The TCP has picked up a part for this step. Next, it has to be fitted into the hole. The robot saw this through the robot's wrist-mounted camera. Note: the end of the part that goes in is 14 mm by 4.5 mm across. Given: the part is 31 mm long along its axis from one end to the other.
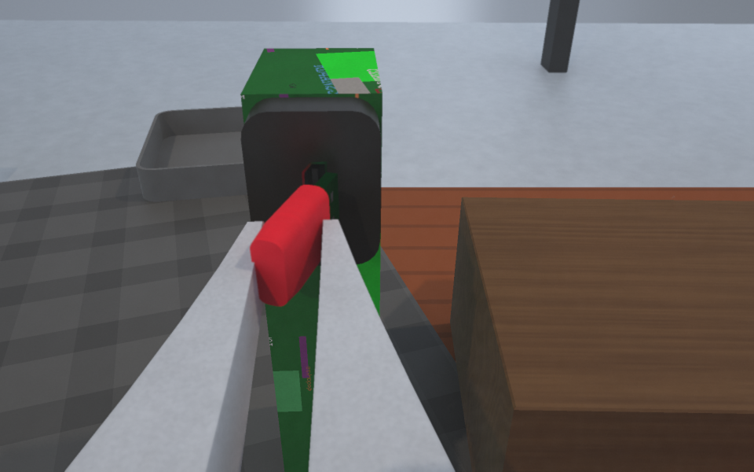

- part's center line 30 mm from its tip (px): [272, 270]
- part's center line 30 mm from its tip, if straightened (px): [326, 273]
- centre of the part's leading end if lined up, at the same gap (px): [314, 199]
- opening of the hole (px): [315, 192]
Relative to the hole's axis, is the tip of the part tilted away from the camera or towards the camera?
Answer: towards
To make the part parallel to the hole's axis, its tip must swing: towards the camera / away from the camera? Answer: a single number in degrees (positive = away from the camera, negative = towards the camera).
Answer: 2
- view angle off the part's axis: 35 deg
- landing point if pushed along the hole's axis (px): [330, 192]
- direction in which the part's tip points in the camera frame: [0.29, -0.50, 0.82]
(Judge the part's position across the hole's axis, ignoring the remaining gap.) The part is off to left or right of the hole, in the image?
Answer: Right
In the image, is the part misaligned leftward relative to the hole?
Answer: No
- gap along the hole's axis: 3.7 mm
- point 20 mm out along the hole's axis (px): [311, 235]
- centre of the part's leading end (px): [329, 199]
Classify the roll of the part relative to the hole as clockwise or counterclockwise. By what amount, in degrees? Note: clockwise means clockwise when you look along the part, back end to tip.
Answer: counterclockwise, 1 deg
